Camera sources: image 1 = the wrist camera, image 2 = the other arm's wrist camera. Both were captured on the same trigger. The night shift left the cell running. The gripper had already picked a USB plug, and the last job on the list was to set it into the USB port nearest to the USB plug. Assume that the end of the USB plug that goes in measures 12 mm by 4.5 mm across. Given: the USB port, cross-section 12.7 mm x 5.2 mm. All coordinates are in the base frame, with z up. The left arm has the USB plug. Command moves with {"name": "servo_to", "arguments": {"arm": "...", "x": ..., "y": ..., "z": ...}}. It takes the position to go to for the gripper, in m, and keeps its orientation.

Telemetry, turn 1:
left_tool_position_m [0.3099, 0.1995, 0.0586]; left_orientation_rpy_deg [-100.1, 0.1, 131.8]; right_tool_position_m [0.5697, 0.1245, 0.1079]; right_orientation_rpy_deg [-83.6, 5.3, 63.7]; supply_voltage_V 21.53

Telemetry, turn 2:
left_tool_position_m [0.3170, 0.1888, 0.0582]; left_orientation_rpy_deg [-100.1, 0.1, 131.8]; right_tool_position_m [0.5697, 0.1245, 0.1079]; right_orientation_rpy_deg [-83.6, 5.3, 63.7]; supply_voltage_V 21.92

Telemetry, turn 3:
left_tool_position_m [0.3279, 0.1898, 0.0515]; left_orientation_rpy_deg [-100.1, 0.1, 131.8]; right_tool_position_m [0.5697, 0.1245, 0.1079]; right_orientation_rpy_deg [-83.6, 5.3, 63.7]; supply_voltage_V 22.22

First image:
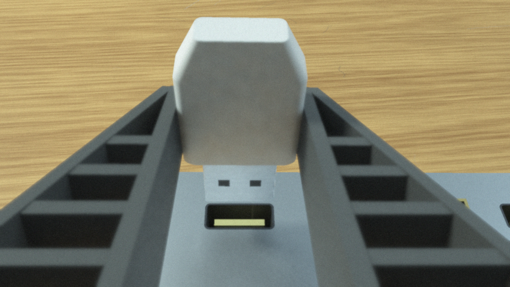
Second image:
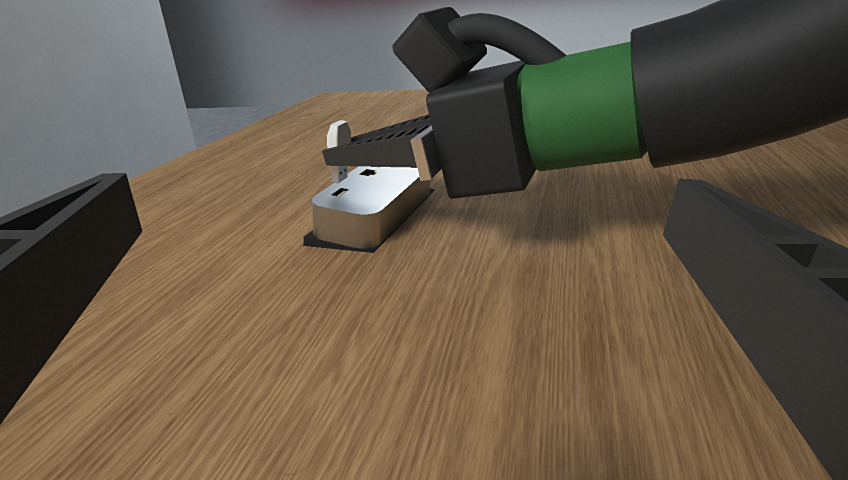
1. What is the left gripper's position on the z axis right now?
0.0515 m
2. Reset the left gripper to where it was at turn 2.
{"name": "servo_to", "arguments": {"arm": "left", "x": 0.3170, "y": 0.1888, "z": 0.0582}}
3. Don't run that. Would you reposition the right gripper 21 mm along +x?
{"name": "servo_to", "arguments": {"arm": "right", "x": 0.5907, "y": 0.1245, "z": 0.1079}}
